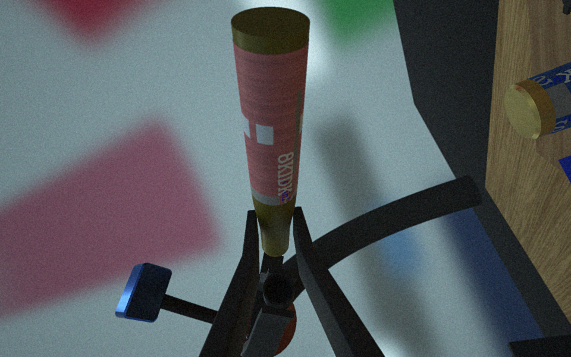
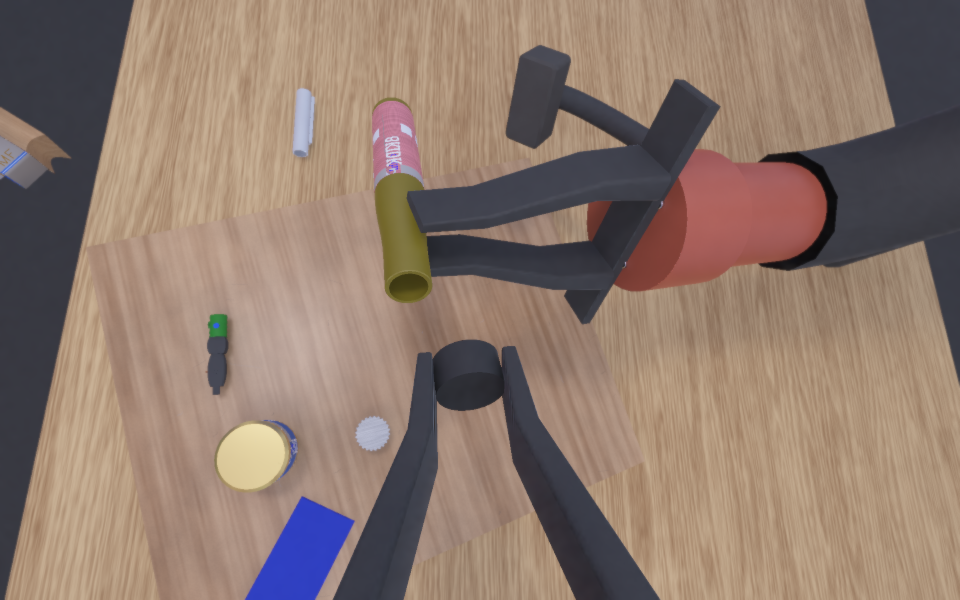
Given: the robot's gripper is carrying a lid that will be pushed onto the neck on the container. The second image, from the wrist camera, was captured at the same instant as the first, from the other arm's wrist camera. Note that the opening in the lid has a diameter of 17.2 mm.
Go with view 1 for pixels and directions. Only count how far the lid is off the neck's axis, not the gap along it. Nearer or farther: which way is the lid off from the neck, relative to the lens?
Nearer
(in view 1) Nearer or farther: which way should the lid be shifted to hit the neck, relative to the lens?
Farther
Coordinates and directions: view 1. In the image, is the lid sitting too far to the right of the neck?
Yes
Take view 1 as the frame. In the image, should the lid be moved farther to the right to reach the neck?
No
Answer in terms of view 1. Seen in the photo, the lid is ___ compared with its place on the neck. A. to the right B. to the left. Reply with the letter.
A
